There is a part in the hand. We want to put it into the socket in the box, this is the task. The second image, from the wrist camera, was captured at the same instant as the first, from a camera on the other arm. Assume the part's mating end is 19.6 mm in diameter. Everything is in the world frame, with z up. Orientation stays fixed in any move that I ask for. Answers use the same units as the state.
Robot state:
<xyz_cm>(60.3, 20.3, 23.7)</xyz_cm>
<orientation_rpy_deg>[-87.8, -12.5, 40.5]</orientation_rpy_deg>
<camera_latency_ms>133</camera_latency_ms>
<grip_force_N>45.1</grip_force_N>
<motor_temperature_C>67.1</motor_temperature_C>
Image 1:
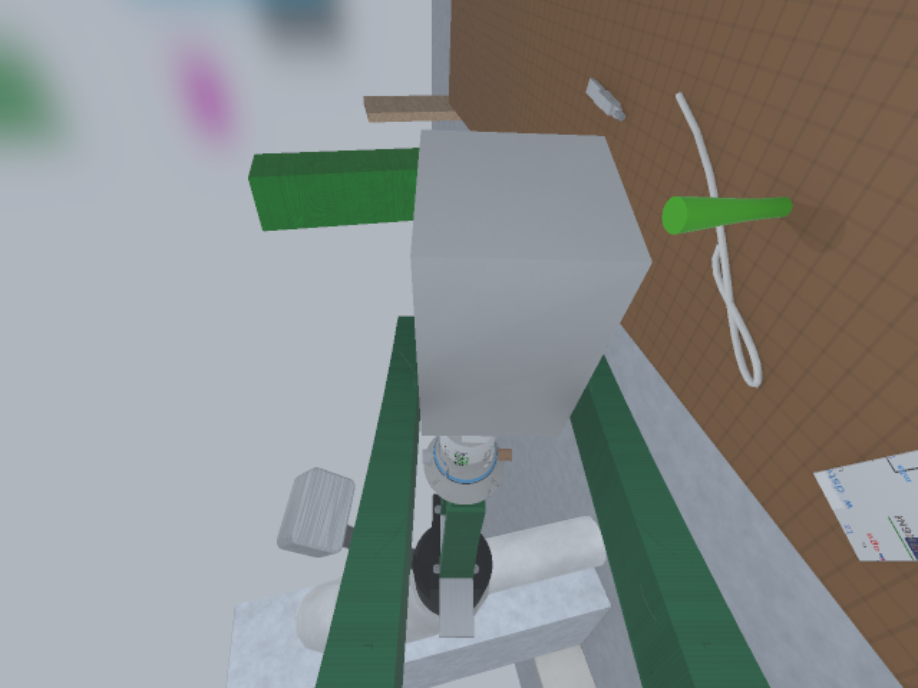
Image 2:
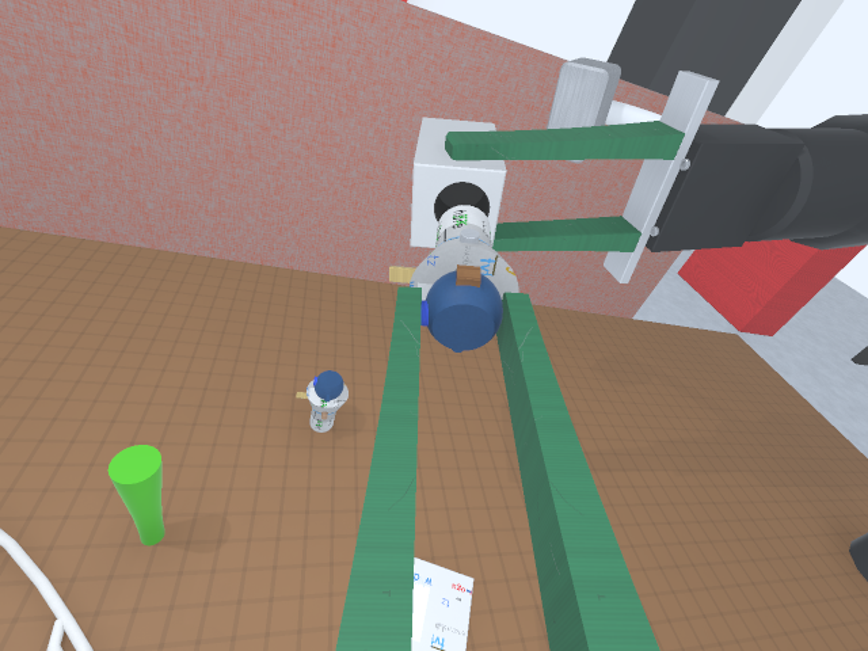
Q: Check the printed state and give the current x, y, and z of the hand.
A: (60.3, 20.3, 23.7)
